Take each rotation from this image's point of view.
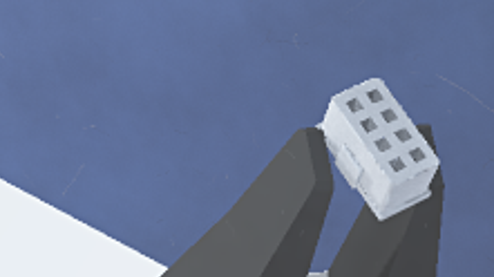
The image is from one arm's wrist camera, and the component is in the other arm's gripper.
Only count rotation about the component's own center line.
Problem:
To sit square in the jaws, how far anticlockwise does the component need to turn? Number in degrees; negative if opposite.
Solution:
-24
